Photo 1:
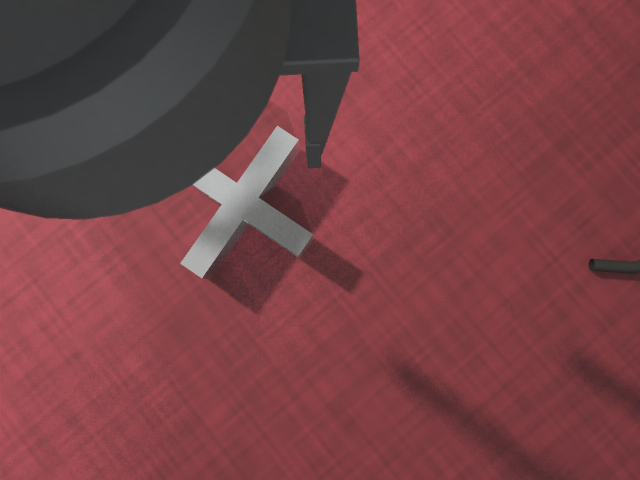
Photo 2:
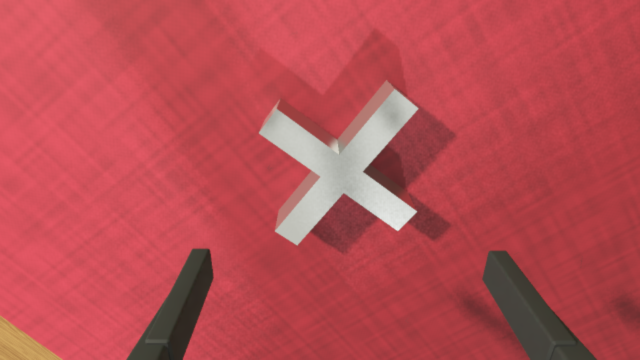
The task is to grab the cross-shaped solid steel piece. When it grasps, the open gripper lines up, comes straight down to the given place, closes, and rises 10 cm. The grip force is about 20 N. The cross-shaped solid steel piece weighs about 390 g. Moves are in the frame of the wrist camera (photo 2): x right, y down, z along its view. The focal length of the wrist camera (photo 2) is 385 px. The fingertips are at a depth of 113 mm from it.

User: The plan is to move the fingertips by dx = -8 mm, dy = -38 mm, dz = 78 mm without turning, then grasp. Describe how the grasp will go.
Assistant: It's held firmly, and lifts cleanly.

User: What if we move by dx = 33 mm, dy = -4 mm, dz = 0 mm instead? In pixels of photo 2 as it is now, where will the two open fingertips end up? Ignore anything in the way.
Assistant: (323, 249) and (594, 251)

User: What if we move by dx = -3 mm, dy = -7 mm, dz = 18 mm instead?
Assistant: (219, 229) and (453, 231)

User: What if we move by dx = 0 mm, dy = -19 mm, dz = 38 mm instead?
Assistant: (239, 194) and (443, 195)

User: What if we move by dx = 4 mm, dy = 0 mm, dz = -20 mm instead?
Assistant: (205, 281) and (535, 282)

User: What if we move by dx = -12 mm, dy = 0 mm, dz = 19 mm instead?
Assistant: (192, 251) and (424, 252)

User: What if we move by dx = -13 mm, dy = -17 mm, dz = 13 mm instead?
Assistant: (182, 201) and (428, 203)

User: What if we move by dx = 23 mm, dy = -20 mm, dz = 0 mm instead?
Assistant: (289, 193) and (561, 195)
